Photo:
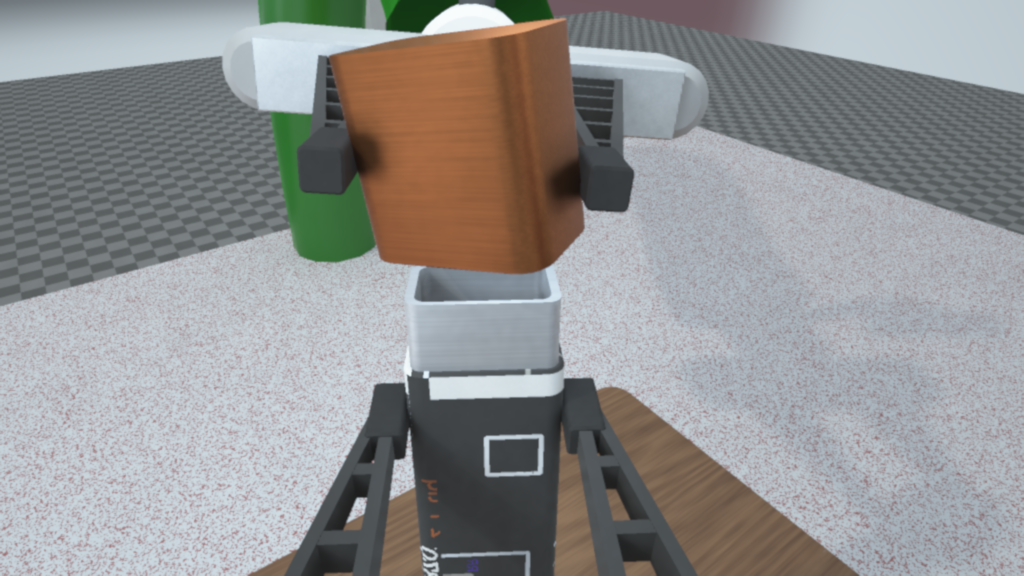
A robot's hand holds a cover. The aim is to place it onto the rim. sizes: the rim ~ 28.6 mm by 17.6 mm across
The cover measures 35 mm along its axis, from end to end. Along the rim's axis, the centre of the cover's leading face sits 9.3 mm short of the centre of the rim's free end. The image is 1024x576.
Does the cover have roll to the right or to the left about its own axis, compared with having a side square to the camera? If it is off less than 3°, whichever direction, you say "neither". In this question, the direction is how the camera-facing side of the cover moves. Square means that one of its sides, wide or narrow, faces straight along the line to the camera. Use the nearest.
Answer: Left

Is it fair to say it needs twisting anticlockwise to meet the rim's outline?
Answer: Yes

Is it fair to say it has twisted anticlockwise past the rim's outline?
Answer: No

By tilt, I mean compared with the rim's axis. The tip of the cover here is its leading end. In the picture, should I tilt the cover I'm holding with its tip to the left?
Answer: Yes

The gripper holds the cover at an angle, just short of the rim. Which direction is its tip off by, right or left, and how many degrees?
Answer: Right, 8 degrees

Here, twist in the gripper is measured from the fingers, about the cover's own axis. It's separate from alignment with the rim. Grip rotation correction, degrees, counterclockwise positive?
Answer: +29°

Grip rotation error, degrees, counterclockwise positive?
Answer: -29°

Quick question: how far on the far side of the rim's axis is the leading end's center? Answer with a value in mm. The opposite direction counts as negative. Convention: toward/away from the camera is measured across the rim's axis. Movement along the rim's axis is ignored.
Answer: -2.6

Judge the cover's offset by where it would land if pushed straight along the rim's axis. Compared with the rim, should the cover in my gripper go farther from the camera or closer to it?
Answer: It should go farther from the camera.

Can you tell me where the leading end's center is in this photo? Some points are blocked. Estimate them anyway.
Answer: (481, 241)

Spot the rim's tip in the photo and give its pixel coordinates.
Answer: (482, 282)

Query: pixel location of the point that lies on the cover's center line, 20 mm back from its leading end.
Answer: (462, 131)

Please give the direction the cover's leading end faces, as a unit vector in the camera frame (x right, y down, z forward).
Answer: [0.14, 0.89, 0.44]

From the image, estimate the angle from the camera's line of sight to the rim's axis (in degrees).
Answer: 64°

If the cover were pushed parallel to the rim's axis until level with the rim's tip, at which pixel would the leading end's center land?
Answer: (482, 288)

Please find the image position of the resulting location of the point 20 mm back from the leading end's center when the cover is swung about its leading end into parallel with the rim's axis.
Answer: (479, 129)
